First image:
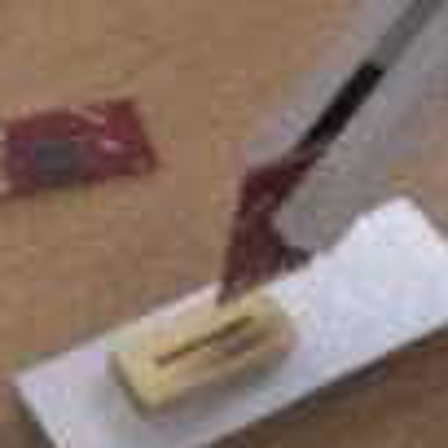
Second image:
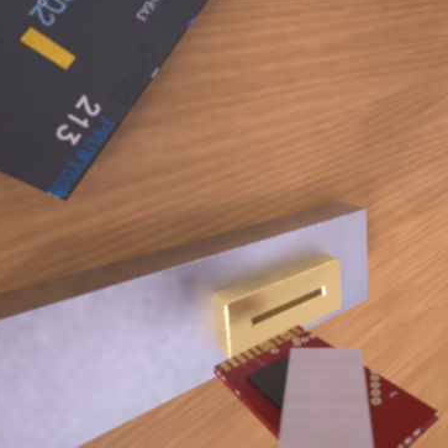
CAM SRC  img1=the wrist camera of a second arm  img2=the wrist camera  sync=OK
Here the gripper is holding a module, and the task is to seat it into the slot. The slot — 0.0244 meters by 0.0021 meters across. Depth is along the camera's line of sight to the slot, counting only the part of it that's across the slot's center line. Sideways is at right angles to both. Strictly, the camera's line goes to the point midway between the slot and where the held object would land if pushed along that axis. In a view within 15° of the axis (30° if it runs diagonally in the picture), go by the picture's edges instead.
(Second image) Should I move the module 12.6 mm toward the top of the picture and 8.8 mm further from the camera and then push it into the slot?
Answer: Yes. It's already straight, so go ahead.
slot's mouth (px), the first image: [204, 339]
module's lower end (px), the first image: [264, 283]
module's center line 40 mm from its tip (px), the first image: [296, 164]
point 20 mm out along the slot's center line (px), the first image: [213, 283]
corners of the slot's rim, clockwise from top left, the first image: [153, 358], [249, 313], [254, 320], [158, 366]
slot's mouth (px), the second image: [290, 305]
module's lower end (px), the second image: [258, 346]
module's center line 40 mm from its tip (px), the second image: [379, 441]
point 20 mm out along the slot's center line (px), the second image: [337, 336]
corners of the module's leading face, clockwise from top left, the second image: [212, 366], [297, 324], [298, 330], [213, 372]
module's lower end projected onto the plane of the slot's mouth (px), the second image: [242, 333]
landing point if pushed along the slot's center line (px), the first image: [259, 305]
